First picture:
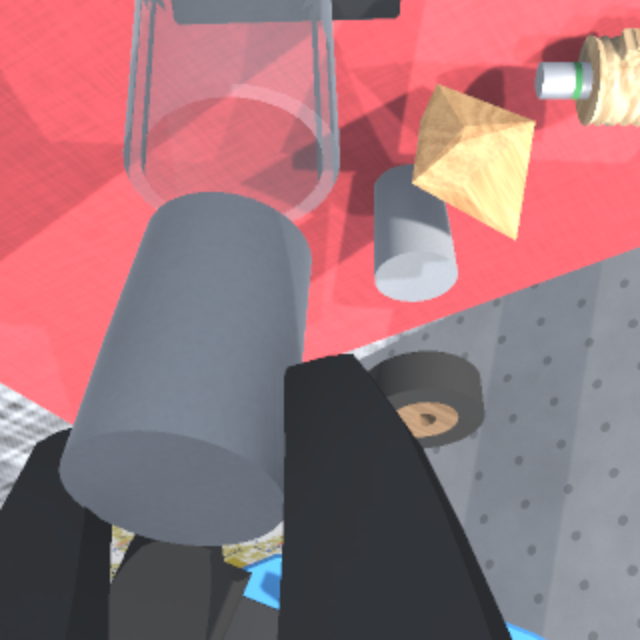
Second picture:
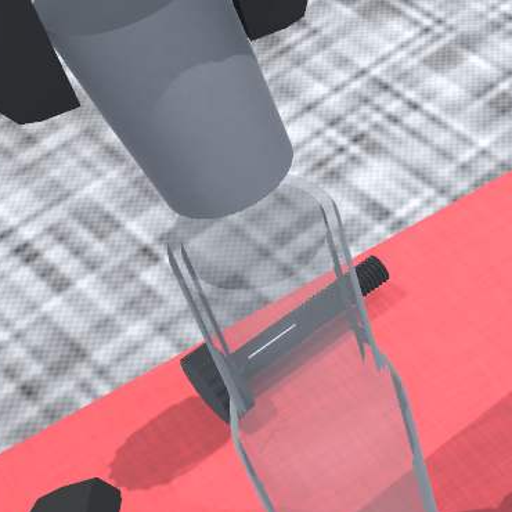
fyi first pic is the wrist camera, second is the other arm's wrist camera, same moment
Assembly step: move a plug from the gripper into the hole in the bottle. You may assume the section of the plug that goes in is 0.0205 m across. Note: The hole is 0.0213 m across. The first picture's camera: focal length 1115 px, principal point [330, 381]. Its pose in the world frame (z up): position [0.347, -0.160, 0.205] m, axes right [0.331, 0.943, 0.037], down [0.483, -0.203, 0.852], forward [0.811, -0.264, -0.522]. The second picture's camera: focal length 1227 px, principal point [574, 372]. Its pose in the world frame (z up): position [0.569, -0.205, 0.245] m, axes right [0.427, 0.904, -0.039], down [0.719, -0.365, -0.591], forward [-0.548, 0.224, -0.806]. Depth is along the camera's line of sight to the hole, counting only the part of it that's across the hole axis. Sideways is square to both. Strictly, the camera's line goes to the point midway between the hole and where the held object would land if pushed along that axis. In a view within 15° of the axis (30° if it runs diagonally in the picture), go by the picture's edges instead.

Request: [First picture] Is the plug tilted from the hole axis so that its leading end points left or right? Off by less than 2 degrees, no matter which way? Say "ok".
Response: right
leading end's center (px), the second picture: [228, 170]
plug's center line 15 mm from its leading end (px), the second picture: [179, 83]
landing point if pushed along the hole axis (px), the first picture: [229, 164]
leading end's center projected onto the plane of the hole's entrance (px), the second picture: [251, 234]
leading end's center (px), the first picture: [228, 252]
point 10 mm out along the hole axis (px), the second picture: [236, 185]
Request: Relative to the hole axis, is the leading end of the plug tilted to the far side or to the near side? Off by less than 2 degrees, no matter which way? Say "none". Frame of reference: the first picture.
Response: far side
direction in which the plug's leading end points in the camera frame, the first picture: [0.12, -0.81, 0.57]
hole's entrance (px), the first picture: [232, 164]
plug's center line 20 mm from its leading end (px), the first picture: [194, 400]
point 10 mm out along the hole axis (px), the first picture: [231, 231]
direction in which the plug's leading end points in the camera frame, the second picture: [0.20, 0.61, 0.76]
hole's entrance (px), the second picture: [254, 234]
